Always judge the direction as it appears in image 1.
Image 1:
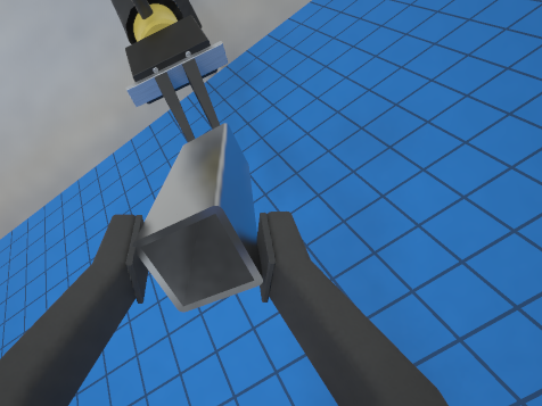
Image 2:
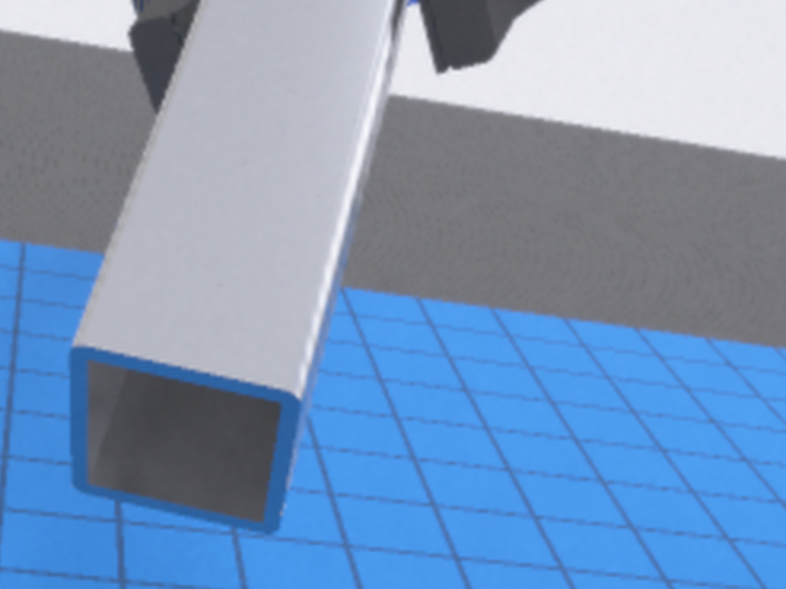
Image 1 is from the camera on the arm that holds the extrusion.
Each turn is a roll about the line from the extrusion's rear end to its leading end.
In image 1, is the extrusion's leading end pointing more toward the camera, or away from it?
away

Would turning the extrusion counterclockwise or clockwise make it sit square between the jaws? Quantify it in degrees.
clockwise, 27 deg

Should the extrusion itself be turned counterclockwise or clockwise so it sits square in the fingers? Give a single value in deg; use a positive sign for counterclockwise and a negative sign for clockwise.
-27
